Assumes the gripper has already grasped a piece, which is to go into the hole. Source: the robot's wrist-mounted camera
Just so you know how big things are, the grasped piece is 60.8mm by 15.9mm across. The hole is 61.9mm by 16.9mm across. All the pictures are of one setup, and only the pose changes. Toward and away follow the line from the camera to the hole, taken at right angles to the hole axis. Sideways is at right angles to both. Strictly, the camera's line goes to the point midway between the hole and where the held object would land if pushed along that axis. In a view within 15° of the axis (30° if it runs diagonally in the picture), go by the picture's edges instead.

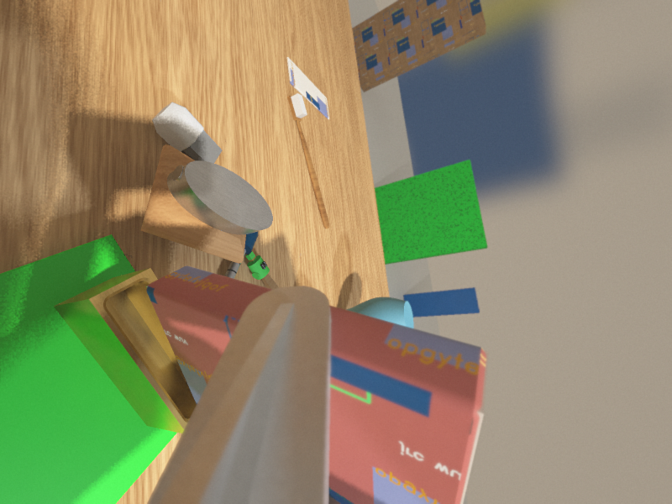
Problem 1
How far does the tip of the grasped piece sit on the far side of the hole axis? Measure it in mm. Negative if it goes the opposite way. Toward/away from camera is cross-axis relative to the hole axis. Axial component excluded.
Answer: -2.8

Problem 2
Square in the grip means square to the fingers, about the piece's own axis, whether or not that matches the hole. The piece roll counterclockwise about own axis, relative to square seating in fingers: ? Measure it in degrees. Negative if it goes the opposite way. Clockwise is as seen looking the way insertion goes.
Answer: 0
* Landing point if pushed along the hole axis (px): [163, 343]
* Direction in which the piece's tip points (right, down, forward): [-0.87, -0.15, 0.47]

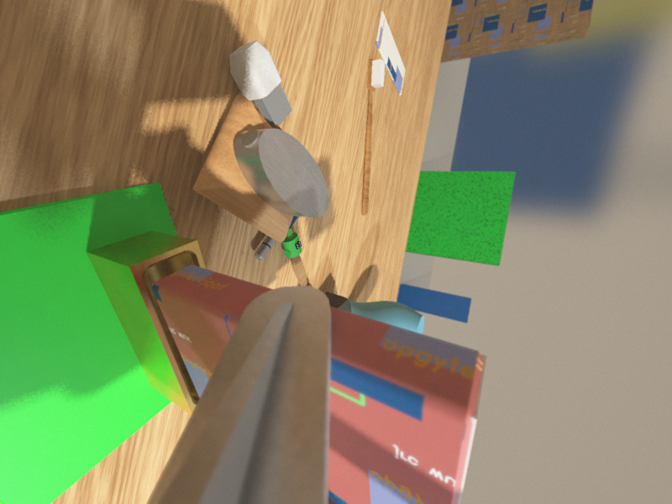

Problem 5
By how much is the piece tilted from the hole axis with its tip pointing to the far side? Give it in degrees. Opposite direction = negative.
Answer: 1

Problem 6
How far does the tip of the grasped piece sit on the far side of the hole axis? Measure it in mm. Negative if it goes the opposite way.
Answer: 2.5

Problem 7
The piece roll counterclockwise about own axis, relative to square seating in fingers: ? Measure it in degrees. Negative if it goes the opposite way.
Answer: 0
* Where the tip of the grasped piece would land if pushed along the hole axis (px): [196, 339]
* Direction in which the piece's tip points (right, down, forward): [-0.85, -0.15, 0.51]

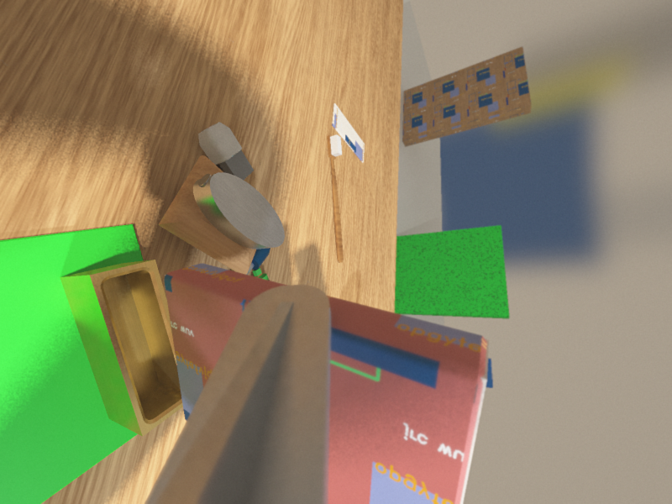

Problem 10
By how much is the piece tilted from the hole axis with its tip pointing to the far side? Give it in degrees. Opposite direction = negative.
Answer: -7

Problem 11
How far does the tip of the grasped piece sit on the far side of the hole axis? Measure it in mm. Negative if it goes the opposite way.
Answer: 1.6

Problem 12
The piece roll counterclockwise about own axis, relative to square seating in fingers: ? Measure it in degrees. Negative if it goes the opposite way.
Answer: -12
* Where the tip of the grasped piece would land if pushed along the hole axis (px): [156, 336]
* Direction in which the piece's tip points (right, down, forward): [-0.87, -0.15, 0.47]

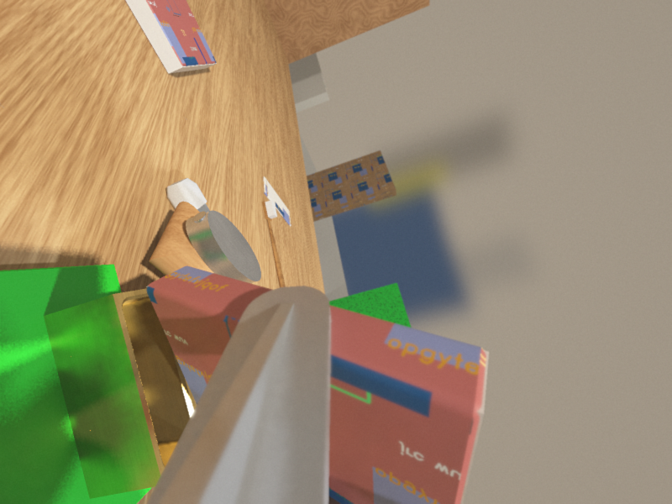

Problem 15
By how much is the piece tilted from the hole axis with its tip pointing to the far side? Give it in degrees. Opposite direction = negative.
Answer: 16

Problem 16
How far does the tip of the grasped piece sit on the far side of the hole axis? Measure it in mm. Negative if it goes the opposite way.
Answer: -1.8

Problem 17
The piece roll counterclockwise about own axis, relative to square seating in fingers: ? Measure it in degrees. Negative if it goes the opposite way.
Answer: 0
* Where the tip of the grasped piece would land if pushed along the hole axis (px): [157, 352]
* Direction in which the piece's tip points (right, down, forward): [-0.87, -0.15, 0.47]

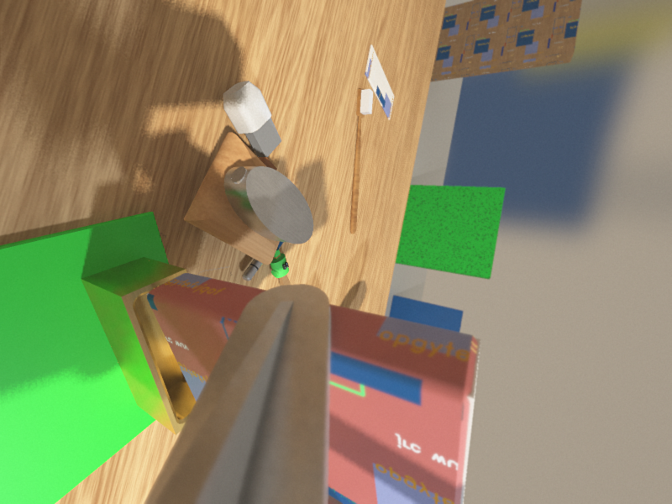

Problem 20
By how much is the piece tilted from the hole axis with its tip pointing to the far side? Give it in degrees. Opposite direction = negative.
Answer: 3

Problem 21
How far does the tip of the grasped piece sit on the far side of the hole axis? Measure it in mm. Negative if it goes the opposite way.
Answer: -5.5

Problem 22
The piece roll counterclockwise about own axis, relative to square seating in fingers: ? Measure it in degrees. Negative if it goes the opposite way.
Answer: 0
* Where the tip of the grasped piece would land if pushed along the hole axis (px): [178, 340]
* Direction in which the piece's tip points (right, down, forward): [-0.87, -0.09, 0.49]

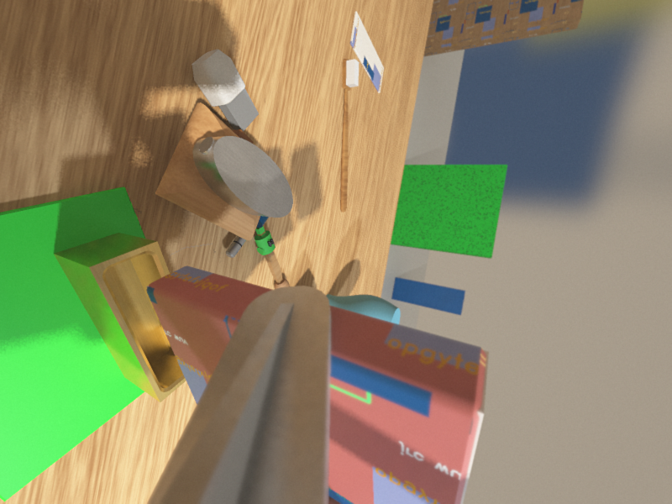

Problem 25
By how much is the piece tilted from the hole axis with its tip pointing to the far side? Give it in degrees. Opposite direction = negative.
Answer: 0

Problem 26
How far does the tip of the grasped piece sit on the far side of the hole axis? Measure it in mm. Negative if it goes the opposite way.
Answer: 0.0

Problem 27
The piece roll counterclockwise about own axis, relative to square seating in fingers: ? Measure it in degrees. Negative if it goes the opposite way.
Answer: 0
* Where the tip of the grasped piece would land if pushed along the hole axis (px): [158, 325]
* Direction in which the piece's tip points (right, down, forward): [-0.87, -0.15, 0.47]

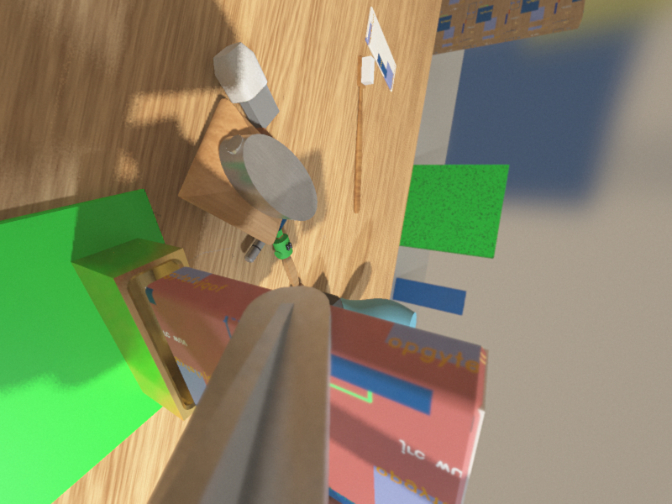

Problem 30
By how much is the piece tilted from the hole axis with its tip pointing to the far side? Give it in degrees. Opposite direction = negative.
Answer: 0

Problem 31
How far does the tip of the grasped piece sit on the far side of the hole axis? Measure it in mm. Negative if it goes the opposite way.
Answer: 0.0

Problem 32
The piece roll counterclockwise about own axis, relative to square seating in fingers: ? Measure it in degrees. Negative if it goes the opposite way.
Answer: 0
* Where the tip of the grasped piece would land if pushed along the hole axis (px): [183, 339]
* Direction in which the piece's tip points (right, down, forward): [-0.87, -0.14, 0.46]

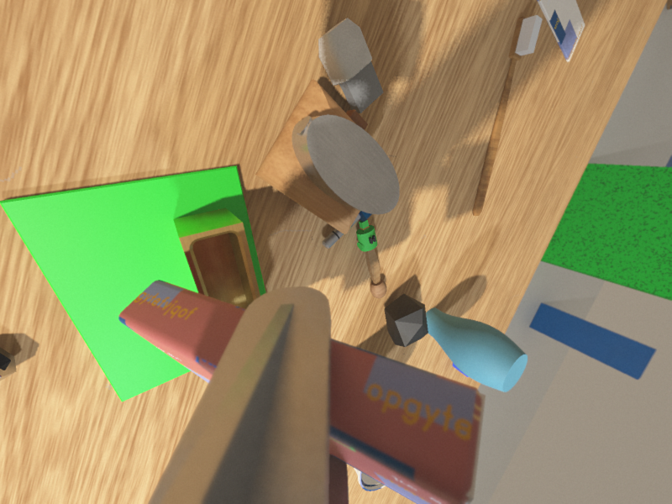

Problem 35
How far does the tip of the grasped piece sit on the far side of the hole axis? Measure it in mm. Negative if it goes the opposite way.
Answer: 4.1

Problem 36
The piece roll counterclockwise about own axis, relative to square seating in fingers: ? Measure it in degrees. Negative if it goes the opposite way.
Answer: 20
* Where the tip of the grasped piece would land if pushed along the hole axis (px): [190, 329]
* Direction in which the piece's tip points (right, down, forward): [-0.87, -0.15, 0.47]
